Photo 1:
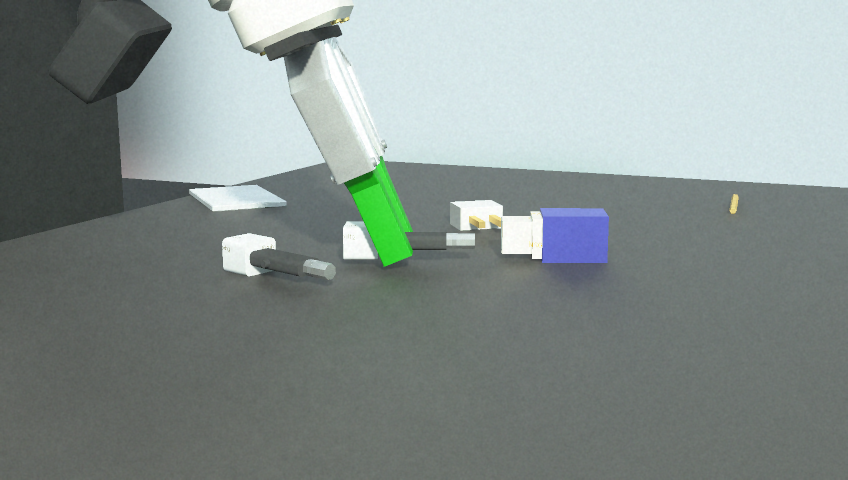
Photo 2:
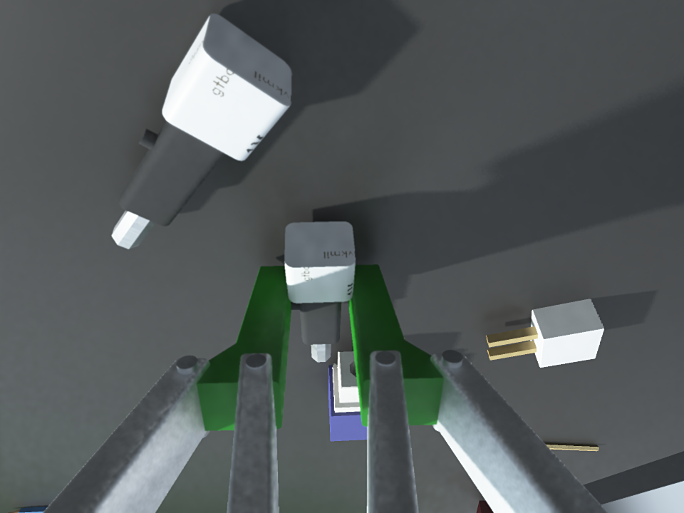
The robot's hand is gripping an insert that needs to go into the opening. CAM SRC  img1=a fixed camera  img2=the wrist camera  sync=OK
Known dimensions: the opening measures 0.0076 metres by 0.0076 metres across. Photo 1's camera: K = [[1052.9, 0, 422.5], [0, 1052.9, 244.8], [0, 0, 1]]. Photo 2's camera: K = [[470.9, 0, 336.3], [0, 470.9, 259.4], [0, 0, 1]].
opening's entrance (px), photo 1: x=501, y=234
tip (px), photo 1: x=475, y=241
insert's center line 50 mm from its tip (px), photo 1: x=372, y=240
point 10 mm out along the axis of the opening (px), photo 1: x=481, y=234
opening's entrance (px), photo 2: x=359, y=368
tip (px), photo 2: x=321, y=353
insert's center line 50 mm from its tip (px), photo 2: x=320, y=273
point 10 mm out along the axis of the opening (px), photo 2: x=360, y=356
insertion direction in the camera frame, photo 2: [-0.02, 0.63, 0.78]
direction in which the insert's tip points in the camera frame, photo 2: [-0.02, 0.63, 0.78]
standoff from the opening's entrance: 13.2 mm
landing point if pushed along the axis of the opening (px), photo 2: x=321, y=369
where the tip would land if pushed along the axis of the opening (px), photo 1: x=502, y=241

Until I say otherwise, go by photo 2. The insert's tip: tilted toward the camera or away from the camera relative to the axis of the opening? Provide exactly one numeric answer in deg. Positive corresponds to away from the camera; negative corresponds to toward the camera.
0

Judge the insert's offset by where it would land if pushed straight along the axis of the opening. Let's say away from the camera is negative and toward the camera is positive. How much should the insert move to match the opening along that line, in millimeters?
-1.6 mm

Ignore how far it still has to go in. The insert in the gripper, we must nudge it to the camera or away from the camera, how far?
Away from the camera, 1.6 mm.

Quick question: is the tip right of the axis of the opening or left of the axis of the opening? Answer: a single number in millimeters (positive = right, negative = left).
-15.1

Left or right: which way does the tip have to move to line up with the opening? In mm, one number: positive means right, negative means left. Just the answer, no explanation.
15.1

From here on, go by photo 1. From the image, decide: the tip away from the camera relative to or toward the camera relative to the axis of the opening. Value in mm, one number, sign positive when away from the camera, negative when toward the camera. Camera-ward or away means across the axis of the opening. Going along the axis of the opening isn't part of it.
-14.8

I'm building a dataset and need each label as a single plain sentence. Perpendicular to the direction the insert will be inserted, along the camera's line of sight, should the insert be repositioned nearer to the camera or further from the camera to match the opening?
It should be repositioned further from the camera.
